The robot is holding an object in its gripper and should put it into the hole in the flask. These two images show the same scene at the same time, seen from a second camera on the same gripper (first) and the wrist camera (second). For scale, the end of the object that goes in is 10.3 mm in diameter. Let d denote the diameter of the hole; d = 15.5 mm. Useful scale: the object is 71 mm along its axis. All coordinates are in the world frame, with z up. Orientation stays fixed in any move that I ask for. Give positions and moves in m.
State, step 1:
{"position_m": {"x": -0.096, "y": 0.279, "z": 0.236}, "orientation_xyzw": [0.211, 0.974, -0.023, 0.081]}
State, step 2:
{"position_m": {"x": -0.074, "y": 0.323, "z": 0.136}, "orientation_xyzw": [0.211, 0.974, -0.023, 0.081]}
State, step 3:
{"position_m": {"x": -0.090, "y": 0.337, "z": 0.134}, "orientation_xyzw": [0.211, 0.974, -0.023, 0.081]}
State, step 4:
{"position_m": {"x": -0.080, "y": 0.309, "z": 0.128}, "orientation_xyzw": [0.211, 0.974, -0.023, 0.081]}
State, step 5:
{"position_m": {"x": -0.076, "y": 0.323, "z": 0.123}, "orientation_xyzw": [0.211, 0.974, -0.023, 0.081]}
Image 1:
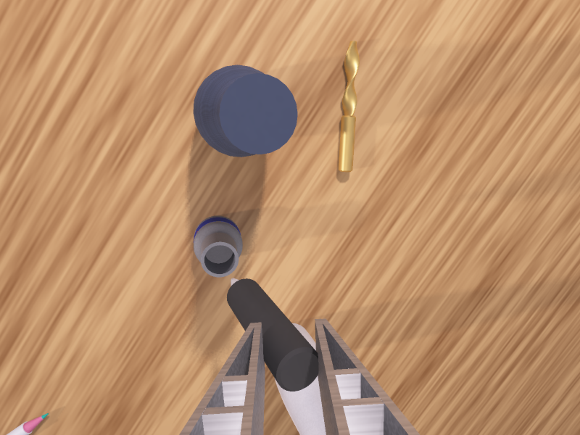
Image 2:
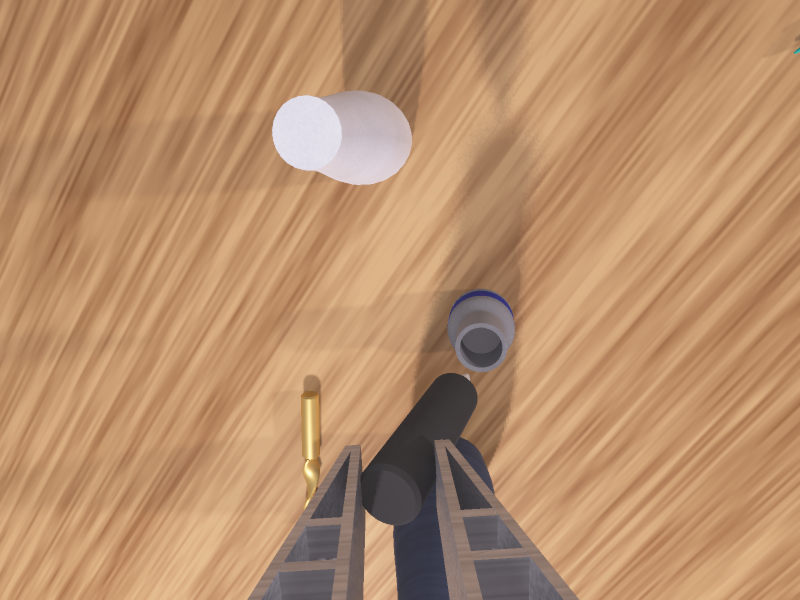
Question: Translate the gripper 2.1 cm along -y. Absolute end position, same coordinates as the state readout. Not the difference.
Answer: {"x": -0.076, "y": 0.302, "z": 0.123}
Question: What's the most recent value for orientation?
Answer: [0.211, 0.974, -0.023, 0.081]
